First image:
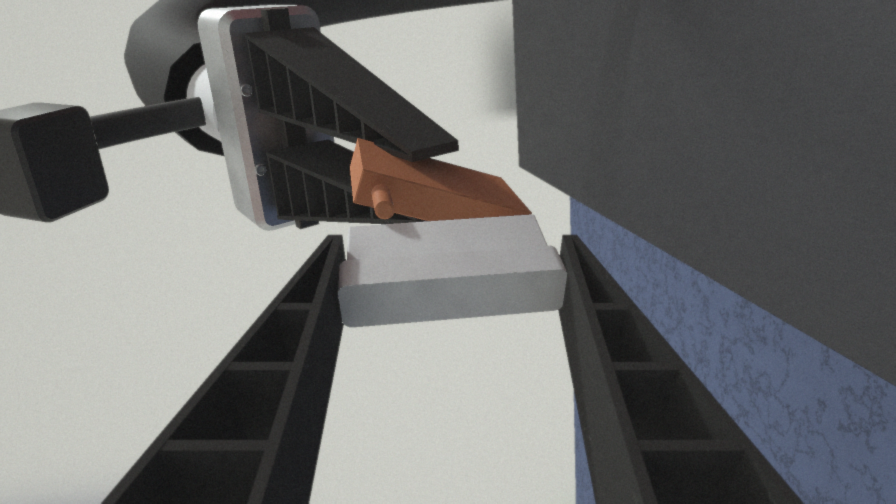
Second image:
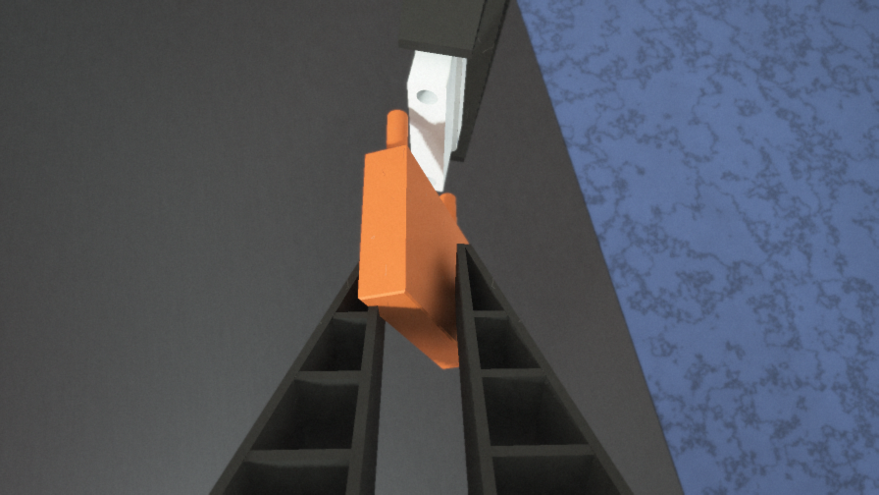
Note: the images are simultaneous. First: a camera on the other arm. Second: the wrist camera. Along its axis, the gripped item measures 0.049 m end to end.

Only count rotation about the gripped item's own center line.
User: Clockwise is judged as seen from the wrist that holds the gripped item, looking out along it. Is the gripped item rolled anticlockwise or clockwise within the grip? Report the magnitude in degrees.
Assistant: anticlockwise, 21°

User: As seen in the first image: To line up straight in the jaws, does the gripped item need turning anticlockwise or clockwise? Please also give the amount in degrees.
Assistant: anticlockwise, 21°

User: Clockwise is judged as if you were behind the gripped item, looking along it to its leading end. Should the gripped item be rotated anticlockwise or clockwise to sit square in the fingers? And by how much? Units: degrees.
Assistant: clockwise, 21°
